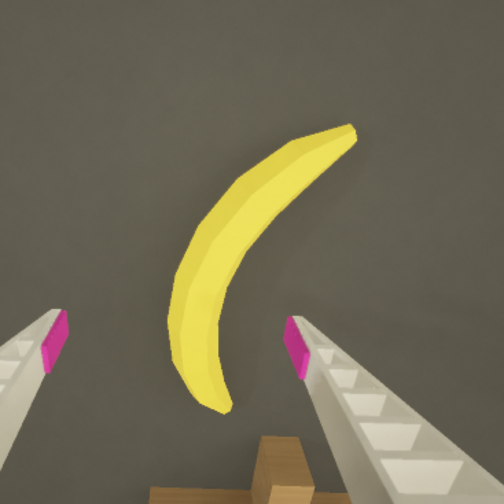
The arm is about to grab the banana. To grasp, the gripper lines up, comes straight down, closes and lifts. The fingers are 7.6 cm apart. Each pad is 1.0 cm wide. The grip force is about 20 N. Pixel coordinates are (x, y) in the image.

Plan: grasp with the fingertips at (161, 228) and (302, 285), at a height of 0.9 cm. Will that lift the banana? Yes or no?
Yes
